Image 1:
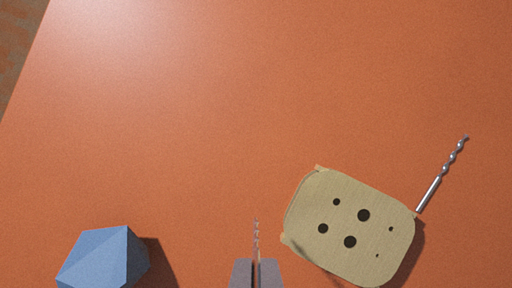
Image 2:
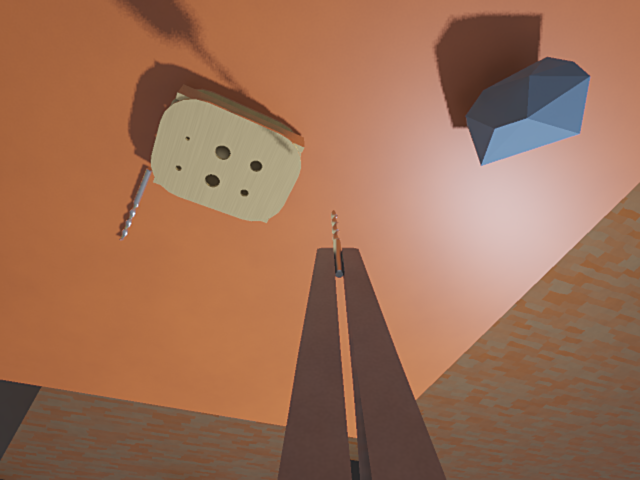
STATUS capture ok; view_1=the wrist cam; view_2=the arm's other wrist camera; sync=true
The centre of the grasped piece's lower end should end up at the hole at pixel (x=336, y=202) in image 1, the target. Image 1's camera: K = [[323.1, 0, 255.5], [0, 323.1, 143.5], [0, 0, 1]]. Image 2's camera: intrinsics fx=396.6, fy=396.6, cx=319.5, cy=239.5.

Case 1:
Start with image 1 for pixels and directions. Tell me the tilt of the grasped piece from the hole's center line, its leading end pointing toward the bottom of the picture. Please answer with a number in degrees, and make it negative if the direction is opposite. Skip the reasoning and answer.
-11.4

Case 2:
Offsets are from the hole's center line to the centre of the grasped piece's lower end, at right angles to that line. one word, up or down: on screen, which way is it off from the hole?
down

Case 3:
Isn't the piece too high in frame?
No

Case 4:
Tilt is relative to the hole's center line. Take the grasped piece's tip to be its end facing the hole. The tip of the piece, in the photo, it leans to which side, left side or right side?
left

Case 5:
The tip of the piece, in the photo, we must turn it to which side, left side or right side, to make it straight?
right

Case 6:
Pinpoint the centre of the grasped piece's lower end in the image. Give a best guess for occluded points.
[255, 219]

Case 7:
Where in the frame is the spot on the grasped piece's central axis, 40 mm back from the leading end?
[255, 268]

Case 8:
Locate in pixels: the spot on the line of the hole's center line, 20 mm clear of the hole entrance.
[345, 209]

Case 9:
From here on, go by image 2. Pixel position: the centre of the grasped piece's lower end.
[334, 212]

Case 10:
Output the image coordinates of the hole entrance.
[244, 192]

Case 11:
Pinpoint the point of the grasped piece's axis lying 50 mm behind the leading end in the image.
[338, 269]

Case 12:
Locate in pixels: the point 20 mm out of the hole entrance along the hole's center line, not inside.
[239, 215]

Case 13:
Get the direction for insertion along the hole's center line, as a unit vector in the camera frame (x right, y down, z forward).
[-0.05, -0.62, 0.79]

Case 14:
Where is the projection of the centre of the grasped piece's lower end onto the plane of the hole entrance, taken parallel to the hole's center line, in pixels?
[330, 184]

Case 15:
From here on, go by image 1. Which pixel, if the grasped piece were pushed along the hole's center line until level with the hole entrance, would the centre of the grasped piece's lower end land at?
[258, 208]
